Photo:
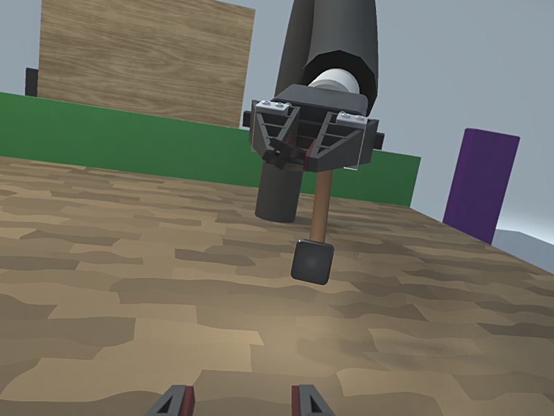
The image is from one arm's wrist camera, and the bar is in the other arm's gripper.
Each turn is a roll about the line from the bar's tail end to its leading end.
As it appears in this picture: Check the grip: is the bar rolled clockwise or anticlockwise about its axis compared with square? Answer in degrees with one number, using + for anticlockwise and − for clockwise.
-18
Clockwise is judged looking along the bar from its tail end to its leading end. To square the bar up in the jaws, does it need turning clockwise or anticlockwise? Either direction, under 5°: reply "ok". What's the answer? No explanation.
clockwise
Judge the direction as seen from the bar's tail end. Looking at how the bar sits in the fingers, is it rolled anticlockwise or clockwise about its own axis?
anticlockwise
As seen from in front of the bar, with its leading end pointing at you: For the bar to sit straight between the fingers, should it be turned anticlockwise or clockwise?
anticlockwise
